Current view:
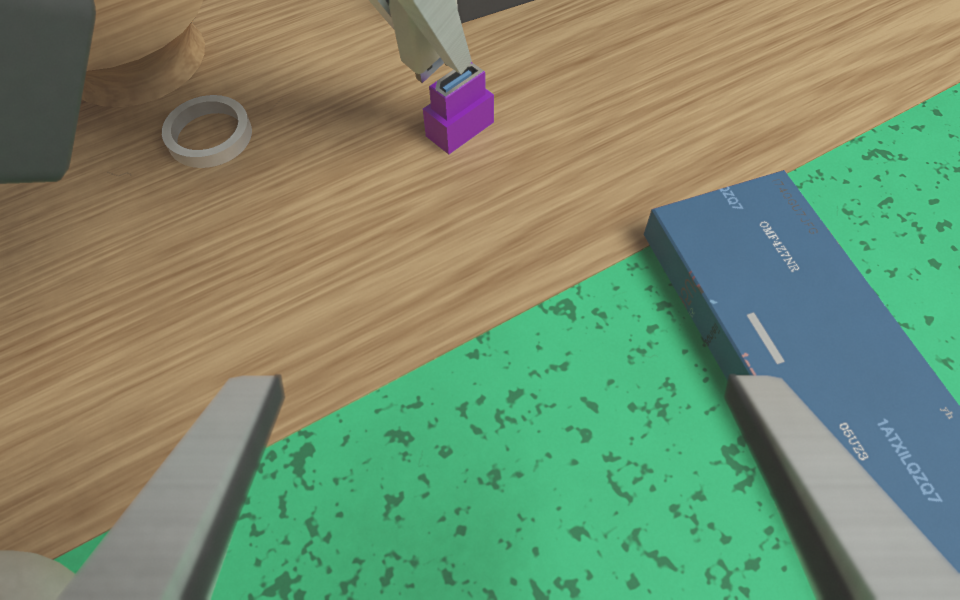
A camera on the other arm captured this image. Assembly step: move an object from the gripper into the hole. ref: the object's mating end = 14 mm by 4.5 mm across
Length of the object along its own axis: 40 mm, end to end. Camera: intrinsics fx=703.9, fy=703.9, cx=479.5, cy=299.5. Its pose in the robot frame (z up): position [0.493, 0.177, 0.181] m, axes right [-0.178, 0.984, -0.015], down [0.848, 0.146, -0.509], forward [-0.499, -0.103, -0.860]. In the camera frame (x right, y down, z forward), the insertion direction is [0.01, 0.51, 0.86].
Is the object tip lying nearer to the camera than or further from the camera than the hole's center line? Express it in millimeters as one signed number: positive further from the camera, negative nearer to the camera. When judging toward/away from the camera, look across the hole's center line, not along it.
2.2

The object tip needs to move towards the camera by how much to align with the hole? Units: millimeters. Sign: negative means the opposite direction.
2.2

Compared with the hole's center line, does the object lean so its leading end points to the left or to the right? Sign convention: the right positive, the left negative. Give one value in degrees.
1.3

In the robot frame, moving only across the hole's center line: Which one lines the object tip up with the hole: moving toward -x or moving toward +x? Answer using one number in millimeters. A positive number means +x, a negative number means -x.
0.3
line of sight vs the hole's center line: 48.2°
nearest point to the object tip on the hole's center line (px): [456, 68]

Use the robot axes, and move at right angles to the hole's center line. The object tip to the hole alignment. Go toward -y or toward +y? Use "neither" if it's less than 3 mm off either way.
+y

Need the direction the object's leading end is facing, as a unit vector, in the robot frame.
[-0.27, -0.05, -0.96]

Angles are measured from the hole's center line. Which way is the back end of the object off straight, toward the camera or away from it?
Toward the camera, by 15.9°.

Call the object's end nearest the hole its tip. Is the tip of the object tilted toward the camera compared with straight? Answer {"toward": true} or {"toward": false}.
{"toward": false}
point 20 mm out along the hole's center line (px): [454, 25]

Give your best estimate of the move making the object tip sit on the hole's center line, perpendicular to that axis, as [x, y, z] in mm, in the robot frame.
[0.3, 7.8, 0.0]
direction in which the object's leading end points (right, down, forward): [0.02, 0.25, 0.97]
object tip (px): [432, 65]
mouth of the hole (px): [457, 78]
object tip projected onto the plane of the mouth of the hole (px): [433, 74]
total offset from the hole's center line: 7.8 mm
